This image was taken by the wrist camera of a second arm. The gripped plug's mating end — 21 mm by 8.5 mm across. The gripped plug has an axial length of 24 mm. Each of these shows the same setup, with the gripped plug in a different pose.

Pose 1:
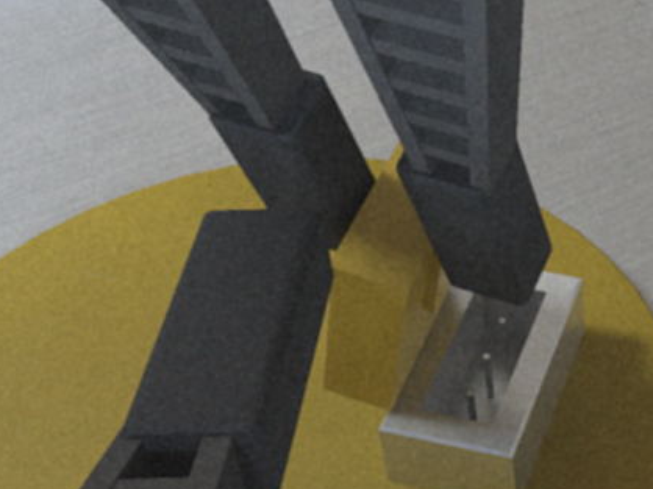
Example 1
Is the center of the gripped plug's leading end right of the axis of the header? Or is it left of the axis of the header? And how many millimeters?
11.3 mm left
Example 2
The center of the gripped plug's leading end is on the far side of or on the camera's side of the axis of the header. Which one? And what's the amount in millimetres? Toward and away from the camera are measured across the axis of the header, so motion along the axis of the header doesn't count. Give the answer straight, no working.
3.8 mm to the far side
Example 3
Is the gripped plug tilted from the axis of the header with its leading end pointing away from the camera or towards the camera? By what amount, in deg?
6° away
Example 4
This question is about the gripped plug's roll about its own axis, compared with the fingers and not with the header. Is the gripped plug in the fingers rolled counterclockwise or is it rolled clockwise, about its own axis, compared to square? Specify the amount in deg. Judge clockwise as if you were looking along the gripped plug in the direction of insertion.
7° counterclockwise
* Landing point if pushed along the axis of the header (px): x=390, y=340

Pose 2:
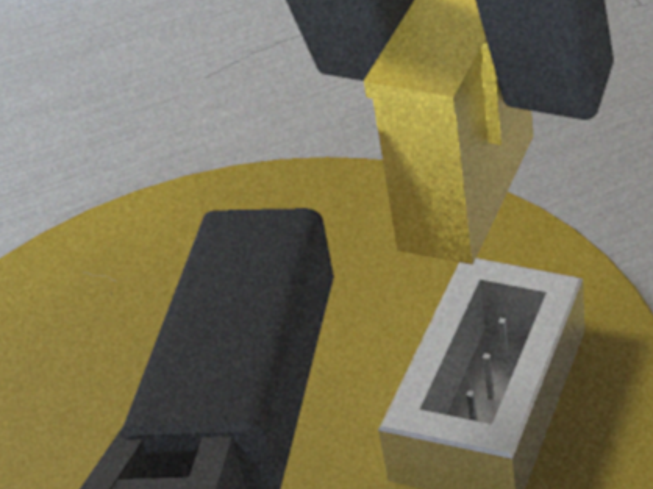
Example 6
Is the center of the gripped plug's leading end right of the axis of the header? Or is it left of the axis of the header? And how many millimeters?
0.0 mm
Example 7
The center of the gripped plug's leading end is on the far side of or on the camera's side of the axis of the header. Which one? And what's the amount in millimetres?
0.0 mm
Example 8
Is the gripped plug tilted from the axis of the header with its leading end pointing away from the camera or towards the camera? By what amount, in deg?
0°
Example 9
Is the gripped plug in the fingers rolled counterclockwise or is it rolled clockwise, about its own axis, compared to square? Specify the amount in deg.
0°
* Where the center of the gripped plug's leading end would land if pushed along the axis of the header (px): x=485, y=348

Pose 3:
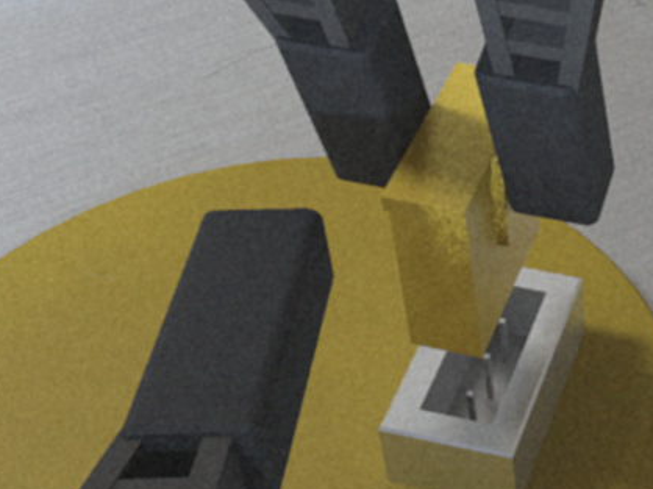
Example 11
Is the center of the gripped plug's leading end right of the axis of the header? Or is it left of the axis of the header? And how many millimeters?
0.1 mm left
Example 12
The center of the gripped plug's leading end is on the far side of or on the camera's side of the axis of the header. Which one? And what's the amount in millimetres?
0.3 mm to the camera's side
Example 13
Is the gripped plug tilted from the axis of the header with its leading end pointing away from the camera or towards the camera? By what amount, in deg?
0°
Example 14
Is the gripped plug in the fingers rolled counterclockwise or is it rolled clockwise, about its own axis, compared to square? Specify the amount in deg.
0°
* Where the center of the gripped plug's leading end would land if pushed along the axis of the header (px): x=484, y=350

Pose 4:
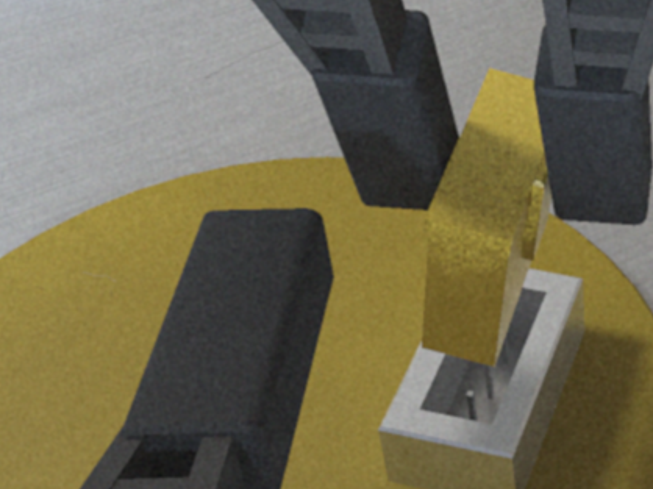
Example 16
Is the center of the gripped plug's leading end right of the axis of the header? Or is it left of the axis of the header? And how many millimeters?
0.7 mm right
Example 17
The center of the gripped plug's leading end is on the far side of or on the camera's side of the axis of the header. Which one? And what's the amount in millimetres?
1.7 mm to the camera's side
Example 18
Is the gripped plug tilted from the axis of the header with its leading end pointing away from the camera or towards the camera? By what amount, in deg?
7° away
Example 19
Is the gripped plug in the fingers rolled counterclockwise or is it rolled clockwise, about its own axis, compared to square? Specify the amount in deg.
7° clockwise
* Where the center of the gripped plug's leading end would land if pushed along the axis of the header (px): x=492, y=358

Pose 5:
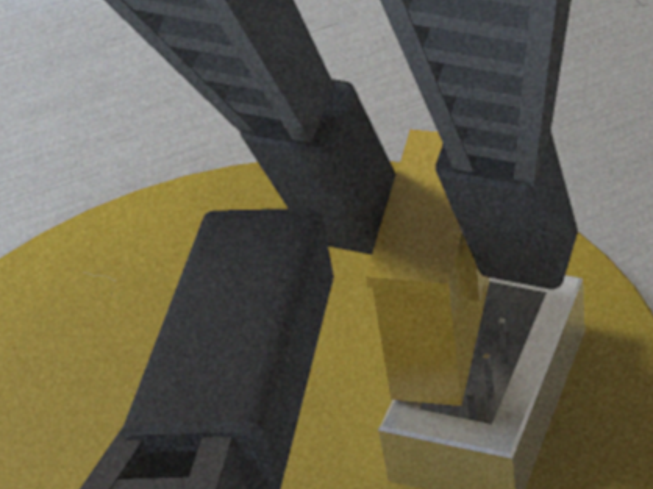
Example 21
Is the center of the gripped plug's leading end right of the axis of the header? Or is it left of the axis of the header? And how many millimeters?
4.9 mm left
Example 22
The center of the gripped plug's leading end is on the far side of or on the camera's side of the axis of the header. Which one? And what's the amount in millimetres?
2.7 mm to the far side
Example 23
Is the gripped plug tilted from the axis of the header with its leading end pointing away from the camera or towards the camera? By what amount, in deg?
4° away
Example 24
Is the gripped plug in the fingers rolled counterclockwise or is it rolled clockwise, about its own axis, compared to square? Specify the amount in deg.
9° counterclockwise
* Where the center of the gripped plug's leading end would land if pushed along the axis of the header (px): x=444, y=338

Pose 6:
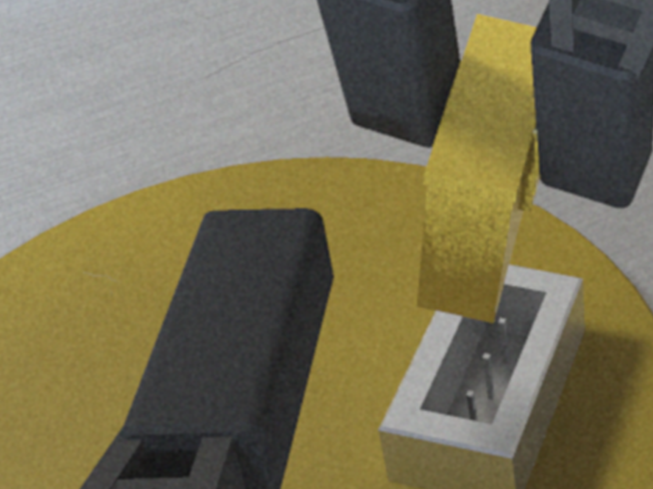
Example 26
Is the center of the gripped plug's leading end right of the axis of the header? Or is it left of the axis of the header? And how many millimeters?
0.3 mm right
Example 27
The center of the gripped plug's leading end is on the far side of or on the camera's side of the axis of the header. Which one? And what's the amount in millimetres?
2.0 mm to the camera's side
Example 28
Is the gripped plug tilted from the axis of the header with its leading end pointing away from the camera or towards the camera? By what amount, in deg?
8° away
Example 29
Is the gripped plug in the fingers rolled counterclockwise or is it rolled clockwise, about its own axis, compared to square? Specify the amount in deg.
10° counterclockwise
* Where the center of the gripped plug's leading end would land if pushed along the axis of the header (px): x=489, y=360

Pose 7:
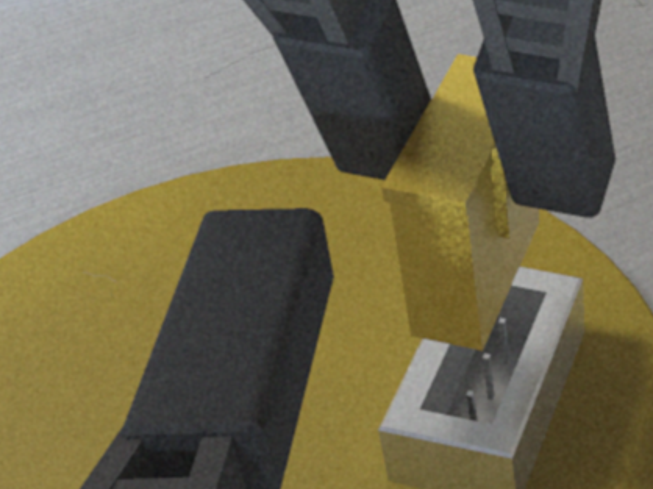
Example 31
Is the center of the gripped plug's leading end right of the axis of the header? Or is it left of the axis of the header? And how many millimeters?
0.0 mm
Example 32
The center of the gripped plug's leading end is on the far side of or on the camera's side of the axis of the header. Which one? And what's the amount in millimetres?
0.1 mm to the camera's side
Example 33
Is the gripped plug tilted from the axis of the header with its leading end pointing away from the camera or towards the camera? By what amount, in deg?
0°
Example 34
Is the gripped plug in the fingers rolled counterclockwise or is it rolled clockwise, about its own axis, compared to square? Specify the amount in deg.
0°
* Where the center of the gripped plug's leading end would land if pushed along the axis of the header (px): x=485, y=349

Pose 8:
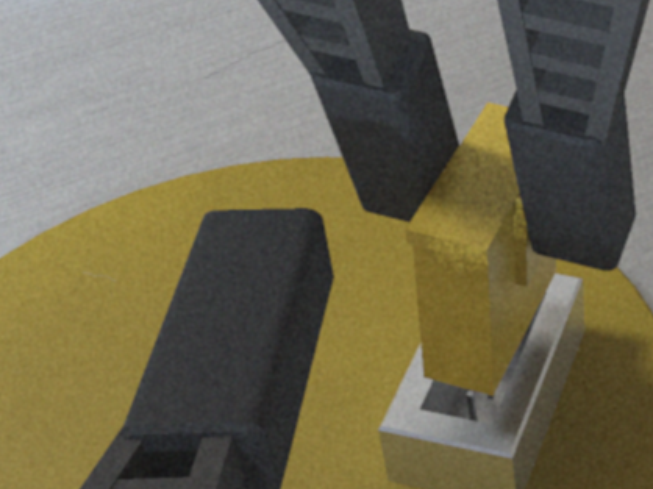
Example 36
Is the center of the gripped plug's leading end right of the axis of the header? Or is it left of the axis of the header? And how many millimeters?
1.2 mm right
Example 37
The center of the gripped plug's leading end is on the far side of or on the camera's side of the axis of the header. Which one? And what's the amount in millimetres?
2.5 mm to the camera's side
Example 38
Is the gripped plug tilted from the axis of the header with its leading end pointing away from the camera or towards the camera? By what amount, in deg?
2° towards
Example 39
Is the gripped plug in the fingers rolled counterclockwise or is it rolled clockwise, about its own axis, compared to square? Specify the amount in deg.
0°
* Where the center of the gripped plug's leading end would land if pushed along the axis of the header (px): x=496, y=362
